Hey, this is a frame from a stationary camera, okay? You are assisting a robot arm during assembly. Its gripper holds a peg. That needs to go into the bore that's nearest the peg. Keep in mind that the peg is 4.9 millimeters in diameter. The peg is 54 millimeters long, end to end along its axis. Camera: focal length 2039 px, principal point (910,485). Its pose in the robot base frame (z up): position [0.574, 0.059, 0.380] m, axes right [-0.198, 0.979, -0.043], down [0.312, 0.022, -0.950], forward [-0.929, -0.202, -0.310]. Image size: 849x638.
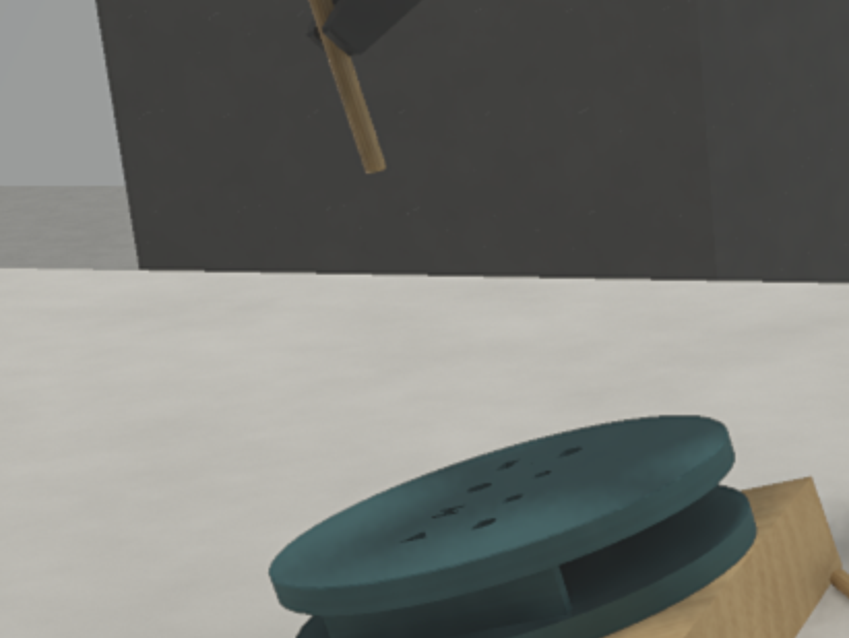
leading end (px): (376,171)
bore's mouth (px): (479,487)
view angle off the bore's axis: 78.4 deg
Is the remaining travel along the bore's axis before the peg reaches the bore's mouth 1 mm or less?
no
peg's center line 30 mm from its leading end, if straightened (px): (334,44)
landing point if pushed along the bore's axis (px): (481,486)
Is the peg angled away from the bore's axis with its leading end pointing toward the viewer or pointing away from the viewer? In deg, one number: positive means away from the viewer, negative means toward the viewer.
0.1
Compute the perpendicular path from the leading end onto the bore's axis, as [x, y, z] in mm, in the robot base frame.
[0.6, -0.3, -0.1]
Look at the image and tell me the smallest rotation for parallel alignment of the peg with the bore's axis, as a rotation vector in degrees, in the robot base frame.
[0, 0, 0]
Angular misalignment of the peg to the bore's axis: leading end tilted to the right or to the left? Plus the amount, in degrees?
left, 0.2 deg
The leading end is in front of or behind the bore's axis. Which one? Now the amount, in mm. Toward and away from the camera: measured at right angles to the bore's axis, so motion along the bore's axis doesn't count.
Unclear from this view: somewhere between 9 mm in front and 2 mm behind. I'd look again from closer, or from another side.
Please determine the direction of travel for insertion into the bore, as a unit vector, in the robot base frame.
[0.00, 0.22, -0.98]
